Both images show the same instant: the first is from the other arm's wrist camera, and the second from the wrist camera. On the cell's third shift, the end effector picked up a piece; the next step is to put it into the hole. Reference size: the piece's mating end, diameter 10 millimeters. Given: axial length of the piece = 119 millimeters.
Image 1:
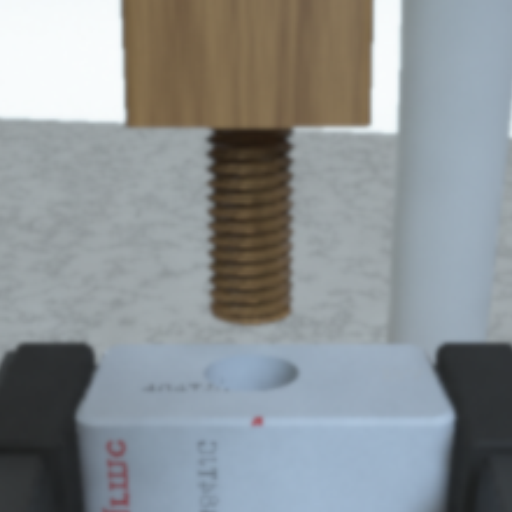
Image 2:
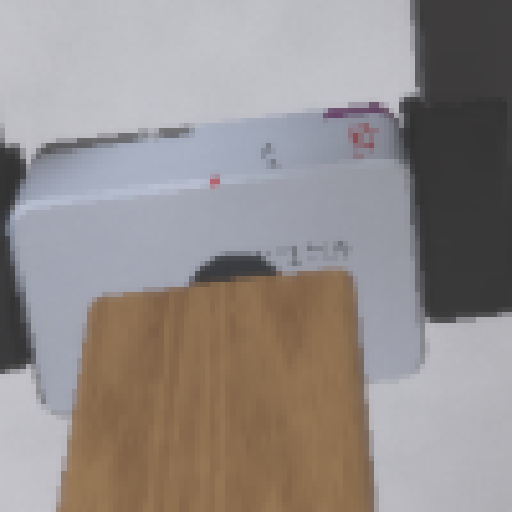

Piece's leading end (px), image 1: (251, 312)
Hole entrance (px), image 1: (251, 372)
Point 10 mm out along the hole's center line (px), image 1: (250, 293)
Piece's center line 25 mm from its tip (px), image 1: (249, 92)
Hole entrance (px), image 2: (238, 306)
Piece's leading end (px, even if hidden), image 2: (237, 330)
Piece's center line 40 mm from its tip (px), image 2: (233, 481)
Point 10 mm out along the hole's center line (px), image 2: (237, 338)
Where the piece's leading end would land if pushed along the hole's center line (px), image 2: (238, 306)
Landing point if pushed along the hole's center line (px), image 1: (251, 372)
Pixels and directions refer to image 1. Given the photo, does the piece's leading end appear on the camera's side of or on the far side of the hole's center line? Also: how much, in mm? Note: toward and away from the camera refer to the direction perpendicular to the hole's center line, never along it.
0.0 mm
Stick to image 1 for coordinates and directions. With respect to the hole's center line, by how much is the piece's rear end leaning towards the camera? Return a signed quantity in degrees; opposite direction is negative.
0
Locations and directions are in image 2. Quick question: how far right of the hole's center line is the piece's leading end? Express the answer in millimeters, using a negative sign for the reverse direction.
0.0
